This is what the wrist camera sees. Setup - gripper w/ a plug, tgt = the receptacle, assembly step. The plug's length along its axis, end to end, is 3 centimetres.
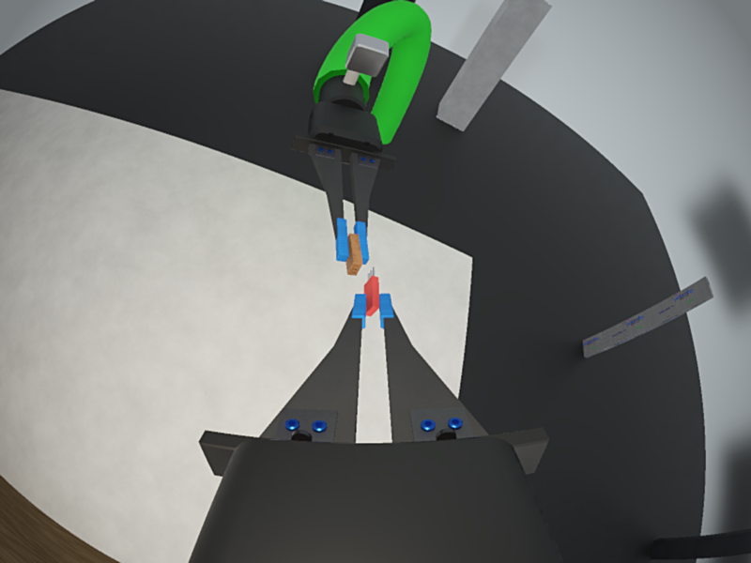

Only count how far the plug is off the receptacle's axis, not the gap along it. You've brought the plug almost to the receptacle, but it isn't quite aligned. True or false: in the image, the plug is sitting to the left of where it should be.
False

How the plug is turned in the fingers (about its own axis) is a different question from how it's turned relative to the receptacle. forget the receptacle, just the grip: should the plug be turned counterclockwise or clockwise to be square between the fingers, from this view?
counterclockwise

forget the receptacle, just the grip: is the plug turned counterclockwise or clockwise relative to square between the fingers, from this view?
clockwise

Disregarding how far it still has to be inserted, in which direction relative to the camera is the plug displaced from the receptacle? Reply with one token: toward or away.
away

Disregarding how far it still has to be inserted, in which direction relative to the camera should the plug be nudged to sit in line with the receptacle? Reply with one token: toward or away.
toward

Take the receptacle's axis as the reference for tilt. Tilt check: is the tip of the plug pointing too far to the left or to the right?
right
